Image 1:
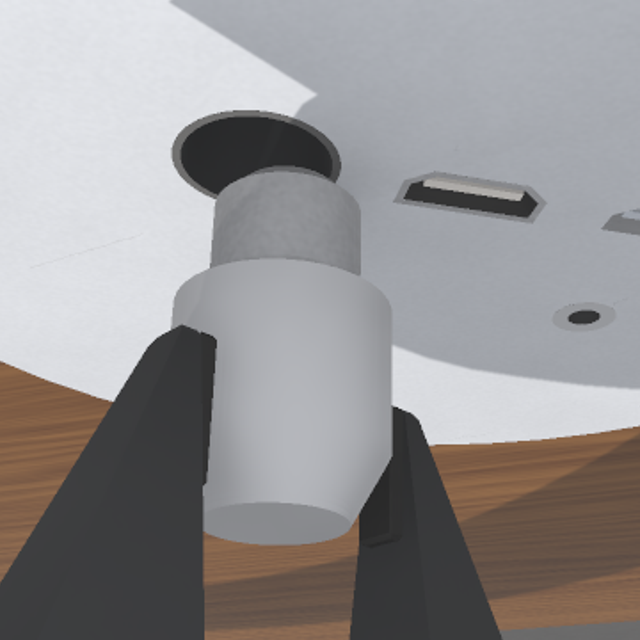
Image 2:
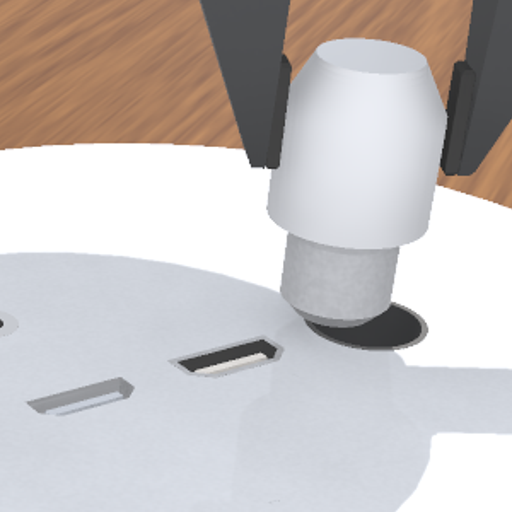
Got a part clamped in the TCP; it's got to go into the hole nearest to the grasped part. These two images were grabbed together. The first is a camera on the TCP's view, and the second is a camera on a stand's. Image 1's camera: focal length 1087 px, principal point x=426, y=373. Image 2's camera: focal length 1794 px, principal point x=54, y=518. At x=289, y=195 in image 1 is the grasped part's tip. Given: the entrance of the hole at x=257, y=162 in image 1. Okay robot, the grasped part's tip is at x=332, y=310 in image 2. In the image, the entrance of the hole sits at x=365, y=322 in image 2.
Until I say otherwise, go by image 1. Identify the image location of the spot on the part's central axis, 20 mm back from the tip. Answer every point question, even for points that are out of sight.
x=281, y=367
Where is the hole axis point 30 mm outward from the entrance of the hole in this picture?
x=240, y=434
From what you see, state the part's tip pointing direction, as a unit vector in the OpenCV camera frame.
[-0.01, -0.91, 0.41]
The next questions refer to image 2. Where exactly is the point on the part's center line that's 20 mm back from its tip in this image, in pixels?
x=353, y=173
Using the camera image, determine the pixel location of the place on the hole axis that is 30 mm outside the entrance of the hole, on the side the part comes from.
x=399, y=114
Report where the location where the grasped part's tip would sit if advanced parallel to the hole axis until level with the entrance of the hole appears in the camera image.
x=331, y=320
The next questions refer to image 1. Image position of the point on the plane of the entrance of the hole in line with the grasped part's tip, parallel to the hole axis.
x=289, y=183
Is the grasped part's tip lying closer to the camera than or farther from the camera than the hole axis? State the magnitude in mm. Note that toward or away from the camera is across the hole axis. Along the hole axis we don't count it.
3 mm farther
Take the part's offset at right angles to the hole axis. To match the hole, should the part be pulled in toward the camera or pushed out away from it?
Pulled in
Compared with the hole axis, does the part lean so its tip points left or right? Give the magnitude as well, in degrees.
0 degrees
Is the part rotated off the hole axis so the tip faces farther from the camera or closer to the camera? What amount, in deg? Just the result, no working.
0 degrees
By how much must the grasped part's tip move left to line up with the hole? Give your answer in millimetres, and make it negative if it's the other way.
+3
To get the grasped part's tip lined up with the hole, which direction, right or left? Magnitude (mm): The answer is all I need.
3 mm left
